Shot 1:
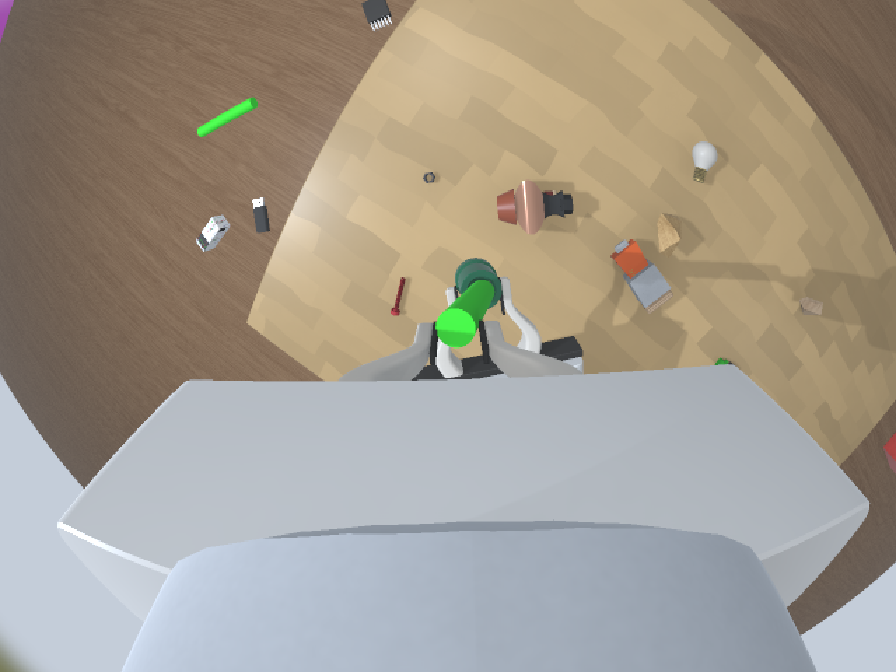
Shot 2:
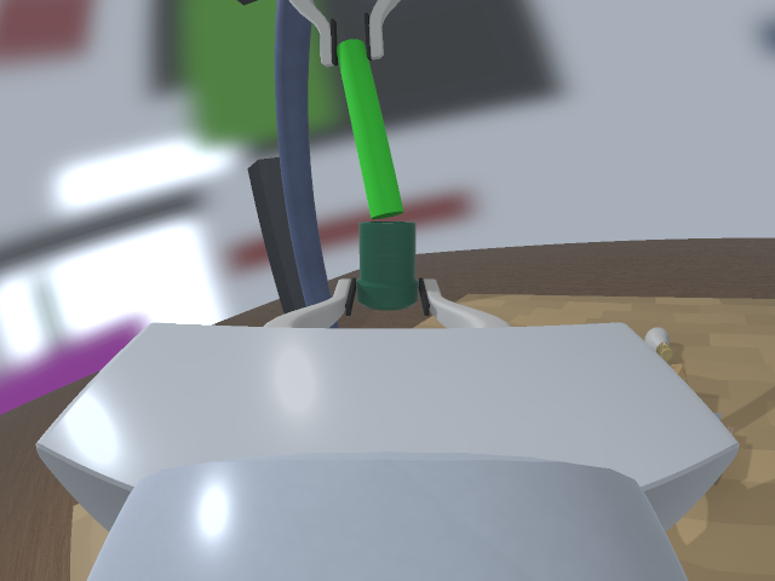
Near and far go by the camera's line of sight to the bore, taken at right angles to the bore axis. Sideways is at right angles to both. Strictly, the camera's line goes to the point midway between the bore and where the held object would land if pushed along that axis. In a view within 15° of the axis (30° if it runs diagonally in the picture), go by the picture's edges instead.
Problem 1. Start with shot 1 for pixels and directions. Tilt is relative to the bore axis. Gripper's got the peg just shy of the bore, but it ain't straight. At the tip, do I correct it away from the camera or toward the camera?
Toward
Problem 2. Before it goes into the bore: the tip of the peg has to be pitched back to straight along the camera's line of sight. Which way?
Toward the lens
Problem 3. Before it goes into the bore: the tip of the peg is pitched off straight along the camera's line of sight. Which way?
Away from the lens
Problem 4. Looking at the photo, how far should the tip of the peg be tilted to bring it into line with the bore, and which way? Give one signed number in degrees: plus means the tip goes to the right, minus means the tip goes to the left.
-9°
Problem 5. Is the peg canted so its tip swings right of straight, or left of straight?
Right
